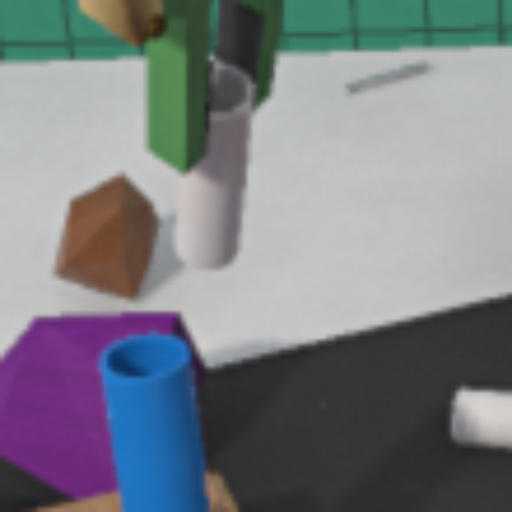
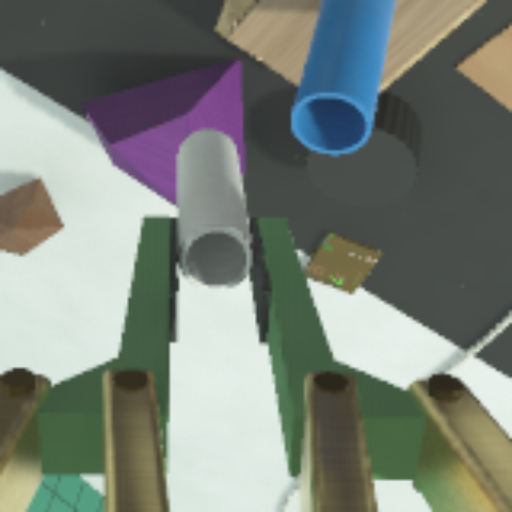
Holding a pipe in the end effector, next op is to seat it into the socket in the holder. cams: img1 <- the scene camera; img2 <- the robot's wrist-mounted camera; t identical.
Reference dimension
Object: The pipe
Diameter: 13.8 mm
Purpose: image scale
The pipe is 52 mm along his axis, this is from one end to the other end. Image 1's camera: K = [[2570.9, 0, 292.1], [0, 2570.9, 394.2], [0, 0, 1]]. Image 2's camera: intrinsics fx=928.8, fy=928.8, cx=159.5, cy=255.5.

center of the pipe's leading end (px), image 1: (207, 244)
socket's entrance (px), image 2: (330, 124)

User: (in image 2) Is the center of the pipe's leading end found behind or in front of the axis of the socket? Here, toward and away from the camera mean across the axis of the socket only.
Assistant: behind
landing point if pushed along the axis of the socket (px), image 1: (213, 298)

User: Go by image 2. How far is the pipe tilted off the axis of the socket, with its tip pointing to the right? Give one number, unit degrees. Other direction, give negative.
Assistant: -10.2
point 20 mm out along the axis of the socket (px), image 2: (316, 185)

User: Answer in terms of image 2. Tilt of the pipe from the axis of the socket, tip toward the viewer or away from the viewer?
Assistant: away

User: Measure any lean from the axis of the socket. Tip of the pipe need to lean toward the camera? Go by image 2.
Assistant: Yes
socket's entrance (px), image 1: (144, 356)
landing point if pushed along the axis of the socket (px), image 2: (220, 120)
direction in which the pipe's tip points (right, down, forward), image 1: [-0.07, 0.53, 0.85]
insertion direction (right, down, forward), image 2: [0.26, -0.75, 0.61]
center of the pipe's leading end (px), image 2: (207, 157)
